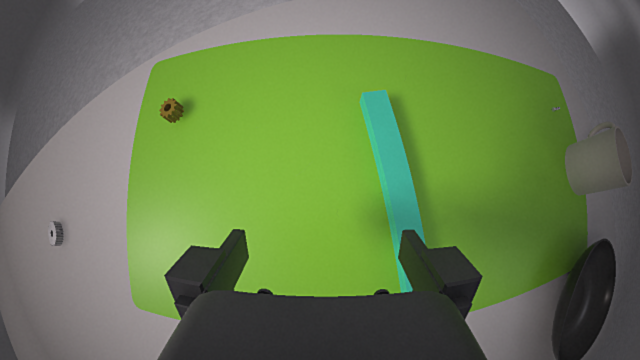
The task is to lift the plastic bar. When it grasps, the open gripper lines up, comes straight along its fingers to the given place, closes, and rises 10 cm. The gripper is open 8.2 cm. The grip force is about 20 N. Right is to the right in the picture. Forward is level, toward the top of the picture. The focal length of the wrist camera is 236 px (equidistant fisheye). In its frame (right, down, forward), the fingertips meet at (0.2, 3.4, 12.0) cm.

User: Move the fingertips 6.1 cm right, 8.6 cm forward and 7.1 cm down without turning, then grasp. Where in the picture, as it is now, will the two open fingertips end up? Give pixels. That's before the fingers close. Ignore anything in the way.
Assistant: (345, 136) and (431, 138)

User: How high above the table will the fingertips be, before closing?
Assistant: 1.3 cm

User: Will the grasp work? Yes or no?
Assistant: Yes

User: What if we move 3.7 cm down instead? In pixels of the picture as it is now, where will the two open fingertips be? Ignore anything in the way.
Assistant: (264, 238) and (382, 238)

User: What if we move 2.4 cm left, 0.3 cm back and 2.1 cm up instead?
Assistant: (189, 249) and (361, 257)
